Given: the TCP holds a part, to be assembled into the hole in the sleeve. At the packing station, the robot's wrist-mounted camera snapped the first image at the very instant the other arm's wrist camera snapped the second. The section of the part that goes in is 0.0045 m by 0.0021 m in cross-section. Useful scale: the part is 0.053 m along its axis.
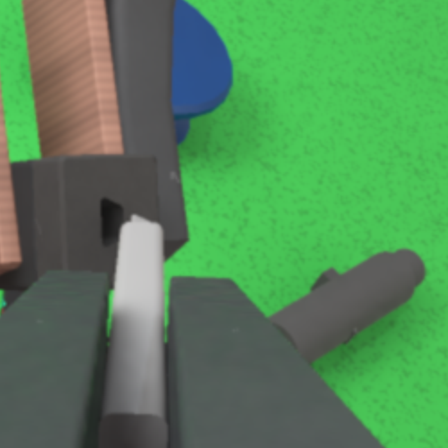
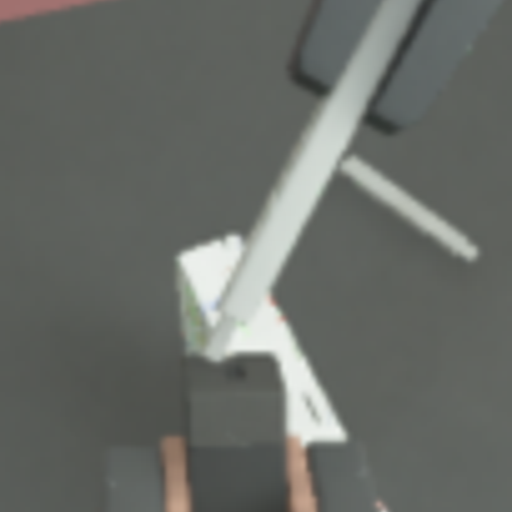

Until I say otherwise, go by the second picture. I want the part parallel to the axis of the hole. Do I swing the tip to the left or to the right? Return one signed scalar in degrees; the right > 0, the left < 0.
29
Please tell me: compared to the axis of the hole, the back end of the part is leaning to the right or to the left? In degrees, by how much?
Right, 29°
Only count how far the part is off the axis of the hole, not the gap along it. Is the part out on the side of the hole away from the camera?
Yes
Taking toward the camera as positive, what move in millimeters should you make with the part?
1 mm
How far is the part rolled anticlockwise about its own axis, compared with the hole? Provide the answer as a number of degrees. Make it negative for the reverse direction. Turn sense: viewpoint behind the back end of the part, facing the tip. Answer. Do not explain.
0
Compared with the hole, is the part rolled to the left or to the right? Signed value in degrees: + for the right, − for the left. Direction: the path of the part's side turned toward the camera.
0
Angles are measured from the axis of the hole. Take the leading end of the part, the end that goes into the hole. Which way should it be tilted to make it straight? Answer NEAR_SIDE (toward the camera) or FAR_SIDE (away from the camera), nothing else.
FAR_SIDE
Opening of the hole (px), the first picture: (112, 222)
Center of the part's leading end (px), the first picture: (141, 235)
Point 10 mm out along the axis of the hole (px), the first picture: (162, 219)
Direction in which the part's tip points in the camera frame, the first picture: [0.02, -0.34, 0.94]
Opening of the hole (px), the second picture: (233, 371)
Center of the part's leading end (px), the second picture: (209, 358)
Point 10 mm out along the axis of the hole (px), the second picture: (232, 287)
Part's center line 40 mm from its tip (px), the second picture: (373, 46)
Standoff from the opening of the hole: 1 mm
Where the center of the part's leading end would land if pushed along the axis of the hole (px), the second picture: (209, 368)
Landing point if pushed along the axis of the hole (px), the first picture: (135, 235)
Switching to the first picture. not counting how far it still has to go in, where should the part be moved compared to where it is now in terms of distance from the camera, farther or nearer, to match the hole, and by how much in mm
nearer, 3 mm
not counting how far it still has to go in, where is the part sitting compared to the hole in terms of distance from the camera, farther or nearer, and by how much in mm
farther, 3 mm
